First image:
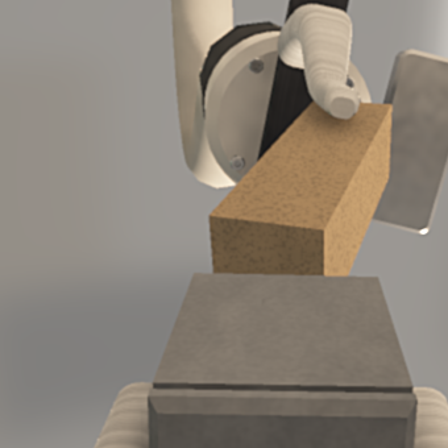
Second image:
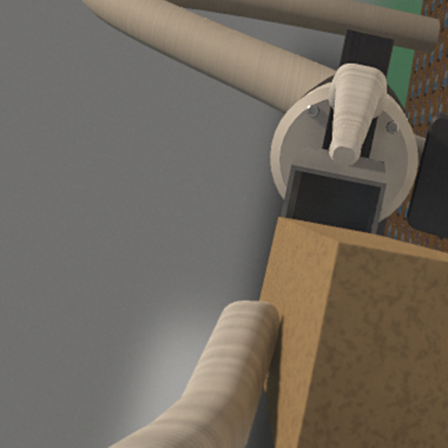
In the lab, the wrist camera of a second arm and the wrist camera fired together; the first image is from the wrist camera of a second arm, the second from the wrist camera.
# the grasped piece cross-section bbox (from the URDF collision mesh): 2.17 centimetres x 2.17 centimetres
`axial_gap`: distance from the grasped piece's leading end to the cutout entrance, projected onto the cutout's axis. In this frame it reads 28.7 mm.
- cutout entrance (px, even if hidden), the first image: (284,357)
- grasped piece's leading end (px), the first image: (267,274)
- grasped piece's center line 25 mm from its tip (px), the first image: (304,214)
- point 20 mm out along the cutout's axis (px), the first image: (285,297)
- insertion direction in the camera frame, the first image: [0.02, 0.24, -0.97]
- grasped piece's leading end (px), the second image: (317,277)
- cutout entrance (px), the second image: (329,220)
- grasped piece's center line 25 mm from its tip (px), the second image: (337,296)
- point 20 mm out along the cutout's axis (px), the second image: (323,247)
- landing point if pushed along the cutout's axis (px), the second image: (327,233)
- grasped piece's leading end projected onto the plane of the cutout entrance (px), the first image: (259,355)
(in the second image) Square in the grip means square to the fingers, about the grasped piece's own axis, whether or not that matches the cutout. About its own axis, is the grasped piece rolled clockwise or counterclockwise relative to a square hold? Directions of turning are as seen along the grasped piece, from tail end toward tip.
clockwise
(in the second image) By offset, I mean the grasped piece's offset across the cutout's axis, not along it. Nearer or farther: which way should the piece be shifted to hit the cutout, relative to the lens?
Nearer
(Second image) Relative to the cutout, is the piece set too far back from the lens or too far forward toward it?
Too far back from the lens, 3 mm.
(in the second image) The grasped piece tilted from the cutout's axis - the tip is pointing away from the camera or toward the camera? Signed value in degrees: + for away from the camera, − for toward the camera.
17
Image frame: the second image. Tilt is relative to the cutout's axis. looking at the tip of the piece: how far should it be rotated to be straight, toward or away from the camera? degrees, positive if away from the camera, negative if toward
-17°
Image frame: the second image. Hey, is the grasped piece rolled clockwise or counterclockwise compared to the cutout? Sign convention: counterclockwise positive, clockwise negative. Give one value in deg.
-1
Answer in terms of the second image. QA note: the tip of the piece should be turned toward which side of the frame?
Right
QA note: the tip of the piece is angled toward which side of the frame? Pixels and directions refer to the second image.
Left
